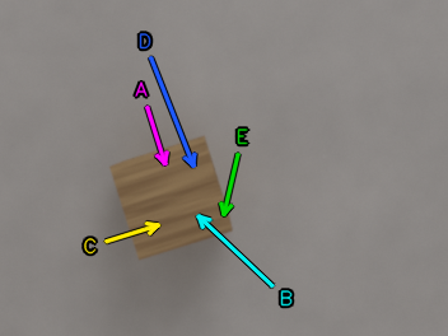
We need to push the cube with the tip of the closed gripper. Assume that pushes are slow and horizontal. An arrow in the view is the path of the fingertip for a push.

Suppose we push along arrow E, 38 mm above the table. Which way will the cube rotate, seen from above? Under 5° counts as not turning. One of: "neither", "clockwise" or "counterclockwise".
clockwise
